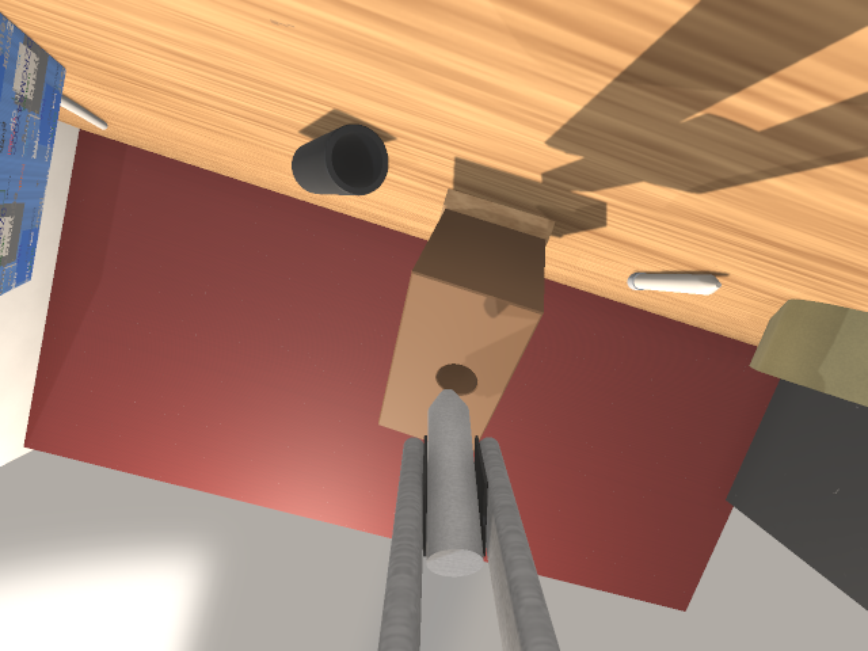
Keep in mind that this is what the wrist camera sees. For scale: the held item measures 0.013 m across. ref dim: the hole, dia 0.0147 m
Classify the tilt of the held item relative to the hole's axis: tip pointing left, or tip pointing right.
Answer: Left

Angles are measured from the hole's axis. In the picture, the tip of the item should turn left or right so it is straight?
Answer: right

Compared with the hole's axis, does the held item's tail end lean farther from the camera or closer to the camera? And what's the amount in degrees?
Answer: 4° closer

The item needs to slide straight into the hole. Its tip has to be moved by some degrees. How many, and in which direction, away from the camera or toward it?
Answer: 4 degrees, toward the camera.

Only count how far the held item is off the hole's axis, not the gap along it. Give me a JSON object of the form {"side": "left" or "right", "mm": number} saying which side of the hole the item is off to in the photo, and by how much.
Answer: {"side": "left", "mm": 1.7}

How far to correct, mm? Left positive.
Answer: -1.7 mm

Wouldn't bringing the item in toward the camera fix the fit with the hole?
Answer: No

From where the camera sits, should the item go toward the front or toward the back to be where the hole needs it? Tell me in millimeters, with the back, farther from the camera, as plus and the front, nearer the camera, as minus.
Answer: +3.1 mm

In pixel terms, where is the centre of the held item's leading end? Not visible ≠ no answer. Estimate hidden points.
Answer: (447, 394)

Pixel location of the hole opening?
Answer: (456, 380)

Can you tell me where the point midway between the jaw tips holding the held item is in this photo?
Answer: (450, 467)

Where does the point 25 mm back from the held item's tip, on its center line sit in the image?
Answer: (450, 458)

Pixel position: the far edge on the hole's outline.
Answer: (453, 393)

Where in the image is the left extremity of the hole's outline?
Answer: (436, 374)

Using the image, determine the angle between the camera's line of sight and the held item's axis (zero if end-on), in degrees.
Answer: 45

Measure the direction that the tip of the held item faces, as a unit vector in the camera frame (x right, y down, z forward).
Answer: [0.00, -0.58, 0.82]

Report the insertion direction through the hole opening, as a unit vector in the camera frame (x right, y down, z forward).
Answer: [0.22, -0.59, 0.78]

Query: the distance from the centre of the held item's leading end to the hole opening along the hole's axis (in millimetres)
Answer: 10.7
